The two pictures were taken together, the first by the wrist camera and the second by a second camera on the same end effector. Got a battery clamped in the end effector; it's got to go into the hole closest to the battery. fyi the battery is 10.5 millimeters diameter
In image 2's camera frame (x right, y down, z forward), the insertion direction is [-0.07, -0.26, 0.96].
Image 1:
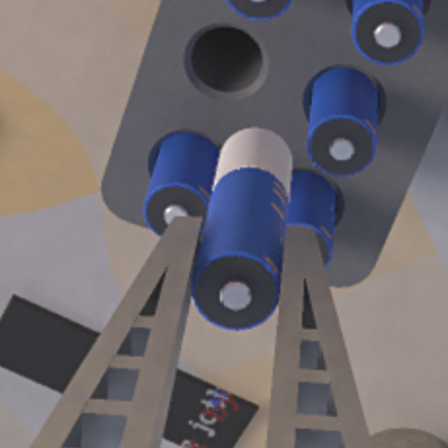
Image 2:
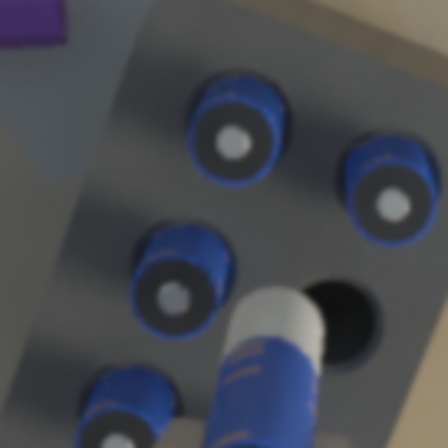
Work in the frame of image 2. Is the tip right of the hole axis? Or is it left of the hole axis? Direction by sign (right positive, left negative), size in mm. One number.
-6.2

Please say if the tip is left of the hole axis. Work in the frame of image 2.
yes

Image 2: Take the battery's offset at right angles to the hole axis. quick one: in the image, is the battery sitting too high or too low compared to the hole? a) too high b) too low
a

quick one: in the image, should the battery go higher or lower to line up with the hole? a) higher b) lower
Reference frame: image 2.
b

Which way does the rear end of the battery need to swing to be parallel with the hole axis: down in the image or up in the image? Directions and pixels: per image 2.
up

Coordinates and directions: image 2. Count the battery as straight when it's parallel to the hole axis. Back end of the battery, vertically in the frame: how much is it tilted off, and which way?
6°, down

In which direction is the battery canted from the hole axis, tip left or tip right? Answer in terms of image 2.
right

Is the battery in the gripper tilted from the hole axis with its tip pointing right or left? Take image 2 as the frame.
right
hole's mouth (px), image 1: (226, 62)
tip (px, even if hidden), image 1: (256, 160)
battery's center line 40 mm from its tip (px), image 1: (238, 278)
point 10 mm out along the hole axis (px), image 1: (220, 88)
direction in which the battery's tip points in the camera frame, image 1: [-0.04, -0.36, 0.93]
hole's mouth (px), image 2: (331, 324)
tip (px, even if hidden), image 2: (276, 329)
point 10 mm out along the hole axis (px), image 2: (331, 343)
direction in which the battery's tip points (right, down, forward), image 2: [-0.04, -0.36, 0.93]
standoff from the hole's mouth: 23.9 mm
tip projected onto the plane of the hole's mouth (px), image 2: (281, 284)
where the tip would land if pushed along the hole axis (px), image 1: (268, 92)
